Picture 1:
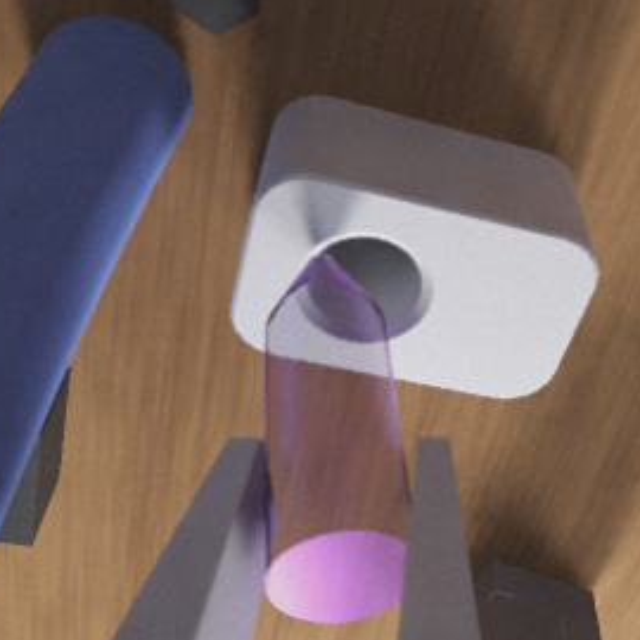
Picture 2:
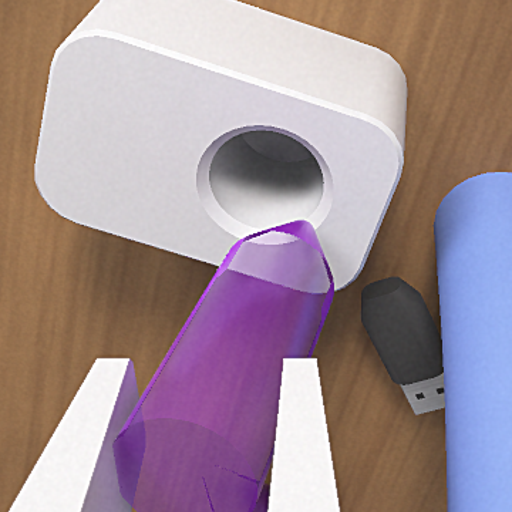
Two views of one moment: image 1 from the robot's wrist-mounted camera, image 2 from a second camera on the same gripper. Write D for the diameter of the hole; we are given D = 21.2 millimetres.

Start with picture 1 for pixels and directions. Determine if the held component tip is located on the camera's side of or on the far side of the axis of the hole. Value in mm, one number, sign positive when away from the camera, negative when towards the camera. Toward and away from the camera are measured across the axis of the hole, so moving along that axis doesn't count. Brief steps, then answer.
Picture 1: tip at (320, 264), hole at (364, 290)
Picture 2: tip at (302, 231), hole at (264, 187)
Let g be the gap along the axis, d the offset away from picture 1's camera, and s the offset to the right in picture 1
s ≈ -8.1 mm
In picture 1 it looks -4.0 mm out along the axis: 0.6 g + 0.8 d + 0.03 s = -4.0
In picture 2 it looks 5.8 mm out along the axis: 0.53 g - 0.84 d + 0.11 s = 5.8
Solving: g = 2.4 mm, d = -6.5 mm
Answer: -6.5
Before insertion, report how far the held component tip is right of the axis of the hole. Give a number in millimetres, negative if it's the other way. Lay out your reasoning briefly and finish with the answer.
Tip at (320, 264), hole at (364, 290)
Gap along the axis ≈ 2.3 mm
Pushed straight in, it lands at (321, 257)
Its miss has a component of 45.5 px left
Scale that way ≈ 5.63 px/mm
Offset = 45.5 / 5.63 = 8.1 mm
Answer: -8.1
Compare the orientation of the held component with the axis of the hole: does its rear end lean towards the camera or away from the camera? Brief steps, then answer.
If it were straight, the held component would be seen about 35° from end-on
It's seen about 38° from end-on
Its rear end leans 38 - 35 = 3° away from the camera, so its tip points towards the camera
Answer: away
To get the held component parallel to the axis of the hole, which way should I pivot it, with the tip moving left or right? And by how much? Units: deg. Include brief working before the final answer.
Tip at (320, 264)
50 mm back along its center line: (338, 492)
If it were straight, that would be at (291, 480)
The difference has a component of 47.3 px right
At about 7.56 px/mm, that's 47.3 / 7.56 = 6.3 mm
Its rear end leans asin(6.3 / 50) = 7° that way, so its tip points left
Answer: right, 7°
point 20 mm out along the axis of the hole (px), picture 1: (359, 362)
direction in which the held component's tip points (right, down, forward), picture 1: [-0.18, -0.63, 0.75]
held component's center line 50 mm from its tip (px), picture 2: (216, 408)
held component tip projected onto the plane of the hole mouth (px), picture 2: (303, 224)
